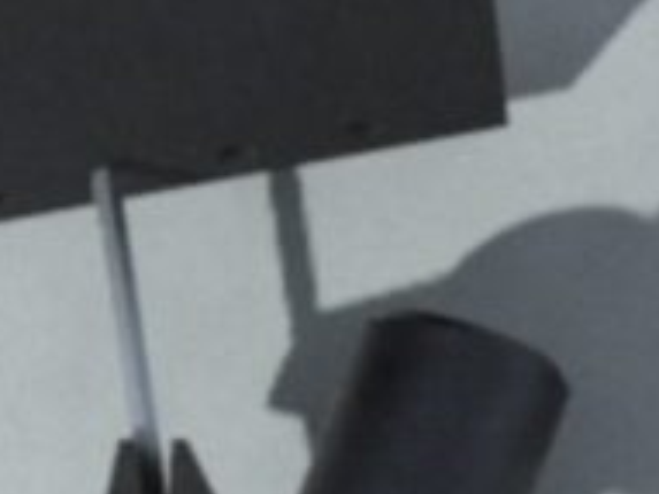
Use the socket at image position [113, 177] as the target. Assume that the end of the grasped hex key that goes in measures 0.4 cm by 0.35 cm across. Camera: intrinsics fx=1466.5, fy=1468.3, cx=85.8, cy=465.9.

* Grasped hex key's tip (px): [105, 172]
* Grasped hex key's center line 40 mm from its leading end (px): [148, 461]
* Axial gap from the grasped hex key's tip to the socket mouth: 2 mm
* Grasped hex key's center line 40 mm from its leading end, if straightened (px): [126, 463]
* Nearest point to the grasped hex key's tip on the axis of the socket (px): [113, 189]
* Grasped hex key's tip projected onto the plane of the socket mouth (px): [104, 160]

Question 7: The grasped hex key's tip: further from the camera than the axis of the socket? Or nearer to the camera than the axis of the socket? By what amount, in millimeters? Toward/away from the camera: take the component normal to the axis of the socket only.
Nearer, 6 mm

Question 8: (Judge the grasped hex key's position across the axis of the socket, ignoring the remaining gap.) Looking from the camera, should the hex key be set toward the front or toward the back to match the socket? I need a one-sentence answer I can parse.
It should be set toward the back.

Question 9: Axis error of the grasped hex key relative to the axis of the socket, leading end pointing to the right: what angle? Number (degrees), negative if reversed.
-4.1

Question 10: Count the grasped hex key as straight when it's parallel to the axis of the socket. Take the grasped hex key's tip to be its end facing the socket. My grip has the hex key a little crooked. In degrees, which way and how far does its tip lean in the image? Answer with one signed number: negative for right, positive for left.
4.1°

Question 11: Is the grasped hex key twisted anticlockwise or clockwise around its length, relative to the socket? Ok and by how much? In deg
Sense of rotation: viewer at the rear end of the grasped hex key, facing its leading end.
Hard to tell from this view: probably between 47.0 deg clockwise and 6.0 deg anticlockwise. A closer look or another angle would help.
